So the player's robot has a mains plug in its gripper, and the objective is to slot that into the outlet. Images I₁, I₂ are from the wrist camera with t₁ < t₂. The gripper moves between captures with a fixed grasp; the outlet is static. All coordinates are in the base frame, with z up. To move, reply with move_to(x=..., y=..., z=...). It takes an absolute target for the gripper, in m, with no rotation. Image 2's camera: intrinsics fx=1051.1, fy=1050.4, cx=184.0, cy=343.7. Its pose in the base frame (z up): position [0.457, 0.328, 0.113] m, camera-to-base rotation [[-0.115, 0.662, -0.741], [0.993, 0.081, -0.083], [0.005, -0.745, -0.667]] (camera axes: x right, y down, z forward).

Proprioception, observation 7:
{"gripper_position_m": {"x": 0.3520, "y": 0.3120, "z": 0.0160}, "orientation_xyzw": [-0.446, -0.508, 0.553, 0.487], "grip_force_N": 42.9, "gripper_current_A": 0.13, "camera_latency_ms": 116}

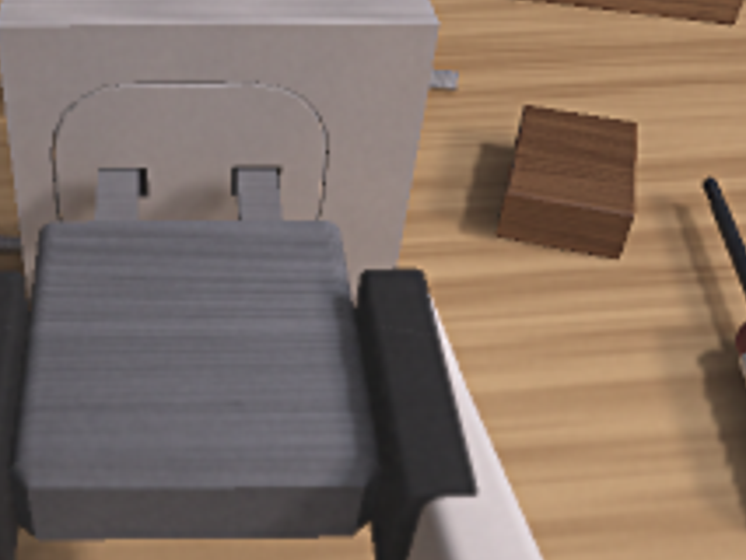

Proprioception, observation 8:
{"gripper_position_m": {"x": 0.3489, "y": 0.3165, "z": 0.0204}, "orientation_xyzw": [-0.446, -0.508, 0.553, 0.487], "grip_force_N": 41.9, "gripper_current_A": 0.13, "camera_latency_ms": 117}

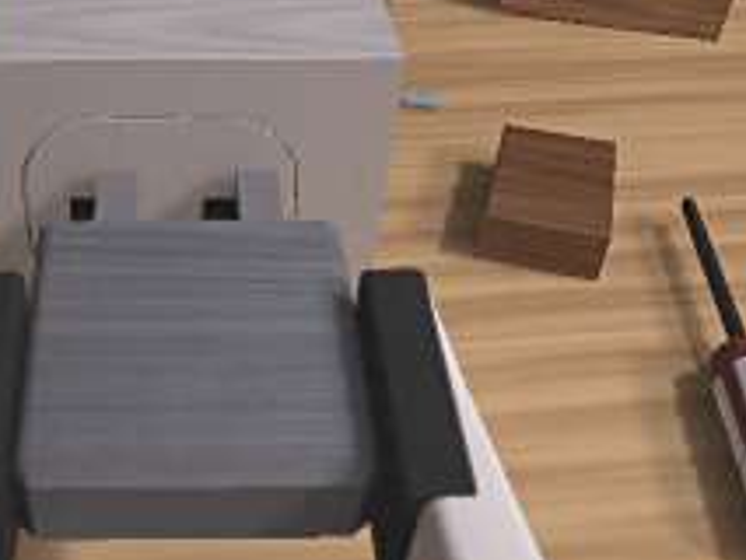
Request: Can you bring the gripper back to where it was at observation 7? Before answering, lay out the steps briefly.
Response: Now at {"x": 0.3489, "y": 0.3165, "z": 0.0204}
Move by {"x": 0.0031, "y": -0.0045, "z": -0.0044}
x: 0.3489 + 0.0031 = 0.3520
y: 0.3165 - 0.0045 = 0.3120
z: 0.0204 - 0.0044 = 0.0160
So: move_to(x=0.3520, y=0.3120, z=0.0160)
